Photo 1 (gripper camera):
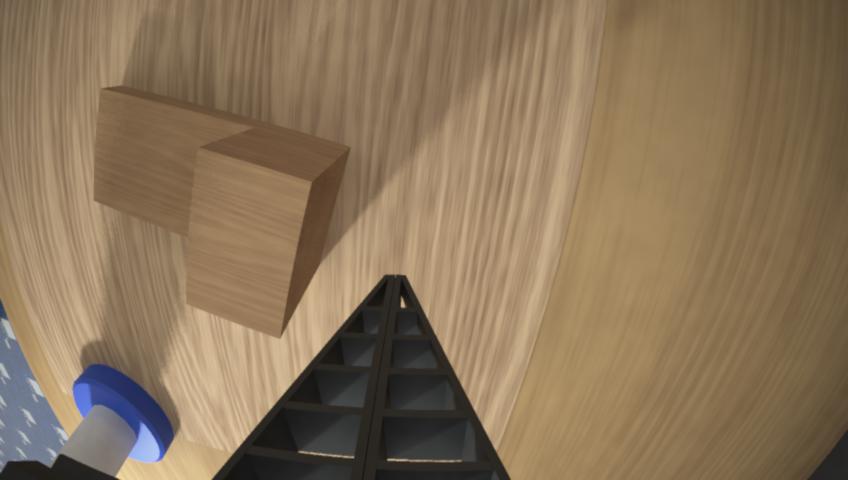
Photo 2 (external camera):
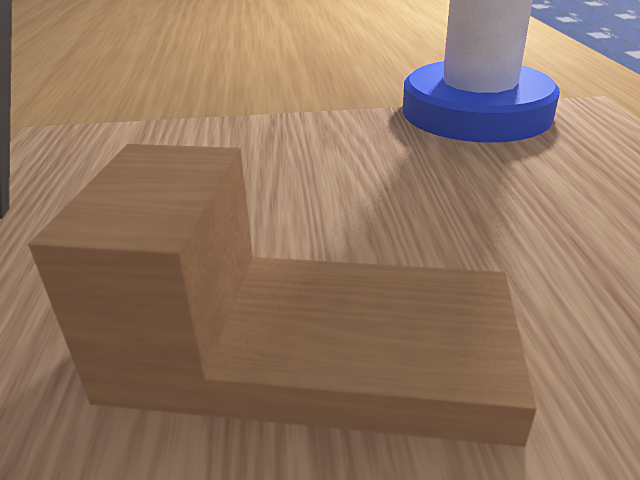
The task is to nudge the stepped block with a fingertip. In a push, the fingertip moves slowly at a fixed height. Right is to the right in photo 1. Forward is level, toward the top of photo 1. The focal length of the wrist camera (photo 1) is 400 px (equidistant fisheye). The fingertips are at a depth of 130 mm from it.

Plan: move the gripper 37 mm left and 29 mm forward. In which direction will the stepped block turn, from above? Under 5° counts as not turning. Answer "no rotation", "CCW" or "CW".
CCW

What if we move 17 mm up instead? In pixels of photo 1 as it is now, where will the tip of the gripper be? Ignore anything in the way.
(391, 312)

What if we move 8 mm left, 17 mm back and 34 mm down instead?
(383, 279)

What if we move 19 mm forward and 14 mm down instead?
(397, 214)

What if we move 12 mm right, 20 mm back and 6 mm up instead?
(431, 344)
